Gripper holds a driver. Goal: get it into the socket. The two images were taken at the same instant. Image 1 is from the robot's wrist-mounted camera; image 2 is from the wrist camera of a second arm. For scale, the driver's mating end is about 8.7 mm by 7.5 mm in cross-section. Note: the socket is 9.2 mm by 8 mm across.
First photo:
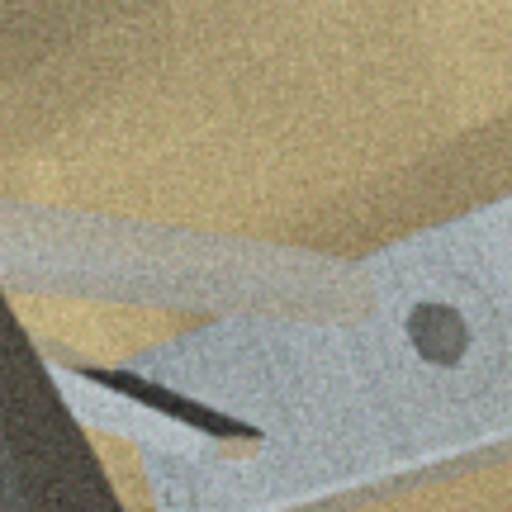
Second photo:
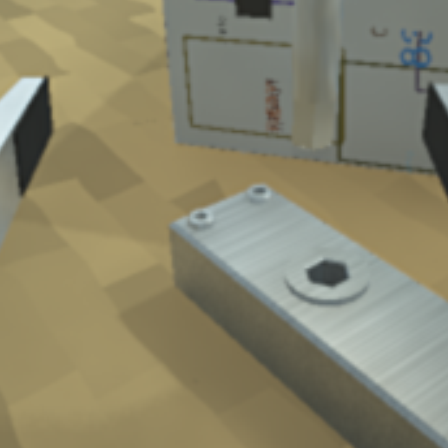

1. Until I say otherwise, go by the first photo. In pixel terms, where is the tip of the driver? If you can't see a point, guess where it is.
(349, 291)

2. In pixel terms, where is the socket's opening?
(435, 332)

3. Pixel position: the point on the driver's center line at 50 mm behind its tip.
(80, 254)

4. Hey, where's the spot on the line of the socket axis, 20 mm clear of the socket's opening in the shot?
(361, 316)

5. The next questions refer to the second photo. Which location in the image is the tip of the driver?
(311, 140)

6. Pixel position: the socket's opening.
(327, 272)

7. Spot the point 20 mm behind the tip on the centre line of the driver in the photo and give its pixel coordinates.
(316, 42)

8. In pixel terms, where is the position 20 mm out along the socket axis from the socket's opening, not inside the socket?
(327, 186)

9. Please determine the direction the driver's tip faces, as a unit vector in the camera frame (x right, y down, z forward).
[-0.02, 0.89, 0.46]

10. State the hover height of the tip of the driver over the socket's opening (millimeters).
29 mm

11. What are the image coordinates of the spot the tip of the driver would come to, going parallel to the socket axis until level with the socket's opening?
(312, 265)

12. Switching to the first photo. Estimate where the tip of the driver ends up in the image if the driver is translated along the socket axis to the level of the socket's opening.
(457, 317)

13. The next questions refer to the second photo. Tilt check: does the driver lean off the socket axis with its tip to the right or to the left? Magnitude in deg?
Left, 3°

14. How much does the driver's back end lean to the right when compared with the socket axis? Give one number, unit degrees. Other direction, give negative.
3

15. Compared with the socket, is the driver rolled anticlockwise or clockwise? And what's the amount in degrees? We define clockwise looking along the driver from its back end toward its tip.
Clockwise, 8°

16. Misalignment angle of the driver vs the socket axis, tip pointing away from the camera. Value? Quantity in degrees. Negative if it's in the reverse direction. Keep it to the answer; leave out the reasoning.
2

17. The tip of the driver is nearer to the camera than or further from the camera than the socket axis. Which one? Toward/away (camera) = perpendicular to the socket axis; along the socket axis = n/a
Further

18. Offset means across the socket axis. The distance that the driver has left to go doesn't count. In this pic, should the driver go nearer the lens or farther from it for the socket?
Nearer

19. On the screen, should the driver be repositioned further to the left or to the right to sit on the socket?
It should be repositioned further to the right.

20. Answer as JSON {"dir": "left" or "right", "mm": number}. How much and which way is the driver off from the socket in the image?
{"dir": "left", "mm": 3}

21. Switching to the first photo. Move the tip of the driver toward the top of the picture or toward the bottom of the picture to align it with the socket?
Down

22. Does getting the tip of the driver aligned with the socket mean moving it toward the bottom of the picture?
Yes

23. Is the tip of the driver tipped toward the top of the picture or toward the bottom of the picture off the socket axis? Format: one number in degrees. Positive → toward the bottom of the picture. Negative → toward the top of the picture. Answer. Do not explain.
-3

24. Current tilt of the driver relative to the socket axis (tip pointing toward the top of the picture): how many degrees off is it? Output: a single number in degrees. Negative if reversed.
3
